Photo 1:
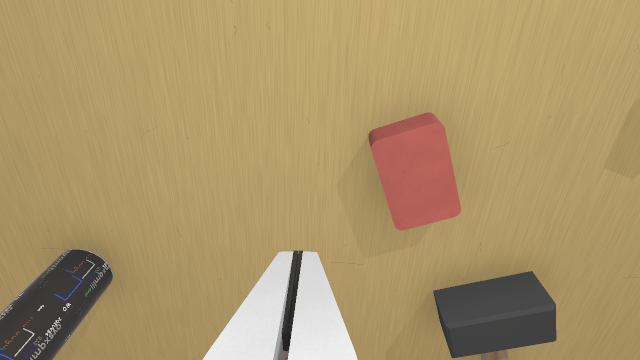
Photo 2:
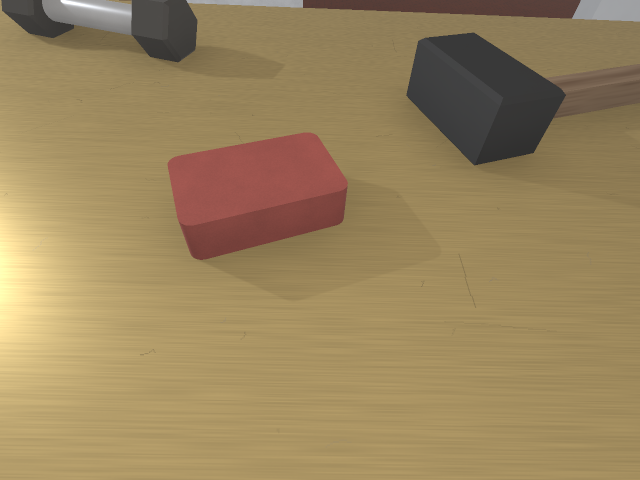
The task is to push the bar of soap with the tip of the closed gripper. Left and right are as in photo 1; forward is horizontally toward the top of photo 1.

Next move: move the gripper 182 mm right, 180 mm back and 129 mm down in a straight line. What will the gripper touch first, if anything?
The mallet
